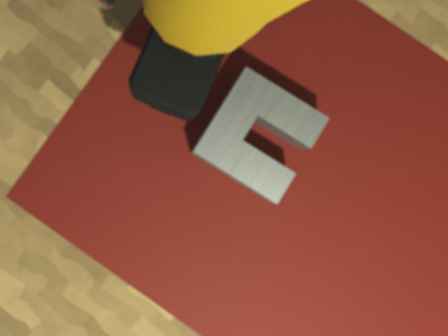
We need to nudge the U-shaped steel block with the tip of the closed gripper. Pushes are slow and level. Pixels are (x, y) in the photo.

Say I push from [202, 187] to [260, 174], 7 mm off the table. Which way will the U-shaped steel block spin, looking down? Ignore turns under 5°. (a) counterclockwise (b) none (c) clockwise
a
